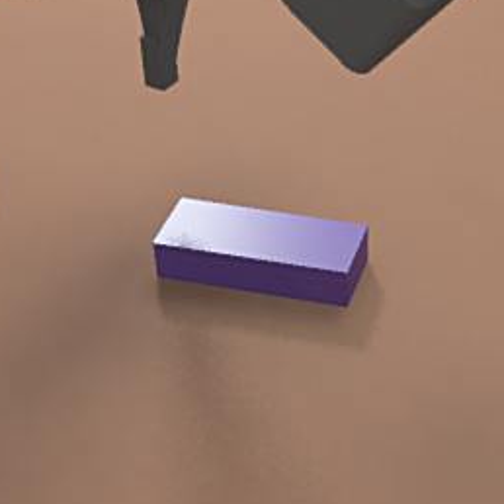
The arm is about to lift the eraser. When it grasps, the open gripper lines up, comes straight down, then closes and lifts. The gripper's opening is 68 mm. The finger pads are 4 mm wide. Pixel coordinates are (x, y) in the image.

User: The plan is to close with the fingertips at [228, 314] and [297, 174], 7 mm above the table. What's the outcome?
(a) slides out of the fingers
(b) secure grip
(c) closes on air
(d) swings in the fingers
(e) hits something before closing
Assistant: b
